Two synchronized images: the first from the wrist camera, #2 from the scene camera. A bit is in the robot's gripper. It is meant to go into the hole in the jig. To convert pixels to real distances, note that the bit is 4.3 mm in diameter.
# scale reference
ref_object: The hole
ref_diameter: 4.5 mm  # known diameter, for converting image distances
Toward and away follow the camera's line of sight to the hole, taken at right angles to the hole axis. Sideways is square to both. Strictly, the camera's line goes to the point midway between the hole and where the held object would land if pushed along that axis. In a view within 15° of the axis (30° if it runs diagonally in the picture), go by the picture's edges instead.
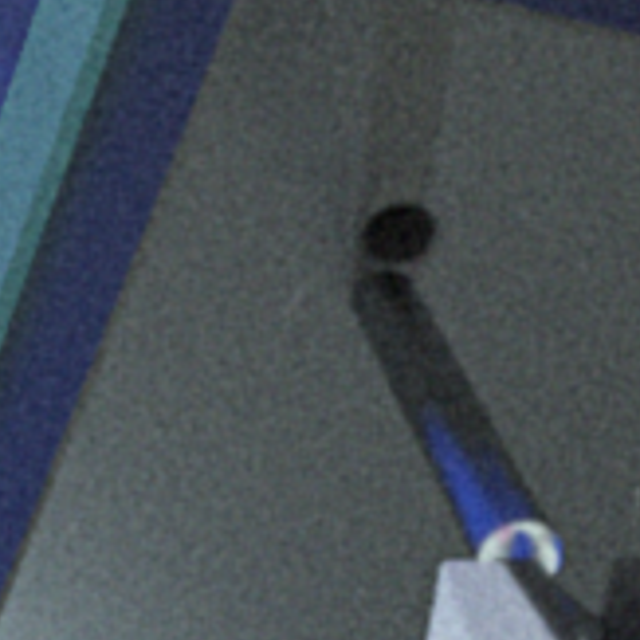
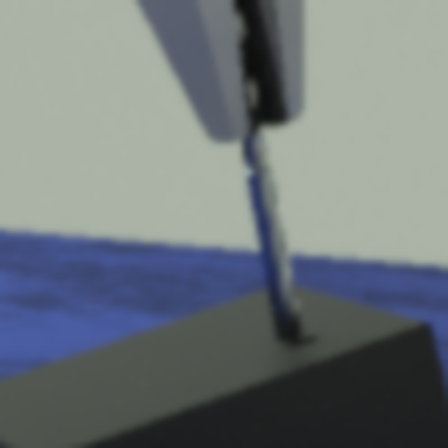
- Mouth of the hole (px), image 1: [400, 238]
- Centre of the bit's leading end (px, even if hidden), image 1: [382, 295]
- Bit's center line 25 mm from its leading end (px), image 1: [502, 522]
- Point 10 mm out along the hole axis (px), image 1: [446, 326]
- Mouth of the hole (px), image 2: [301, 342]
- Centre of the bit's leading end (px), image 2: [290, 338]
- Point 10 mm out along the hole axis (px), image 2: [286, 281]
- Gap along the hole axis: 0.3 mm
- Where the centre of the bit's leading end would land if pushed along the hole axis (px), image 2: [290, 340]
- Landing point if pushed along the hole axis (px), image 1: [381, 293]
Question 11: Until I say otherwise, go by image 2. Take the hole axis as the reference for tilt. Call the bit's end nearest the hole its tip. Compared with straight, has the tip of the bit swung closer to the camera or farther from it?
farther
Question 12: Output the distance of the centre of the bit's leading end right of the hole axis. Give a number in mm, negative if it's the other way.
-1.6
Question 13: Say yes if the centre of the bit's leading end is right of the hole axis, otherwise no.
No
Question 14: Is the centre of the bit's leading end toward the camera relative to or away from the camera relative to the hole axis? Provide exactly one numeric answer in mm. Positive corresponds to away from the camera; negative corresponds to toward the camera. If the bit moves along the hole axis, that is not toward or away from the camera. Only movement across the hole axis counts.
3.9
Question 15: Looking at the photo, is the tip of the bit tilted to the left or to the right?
To the left.
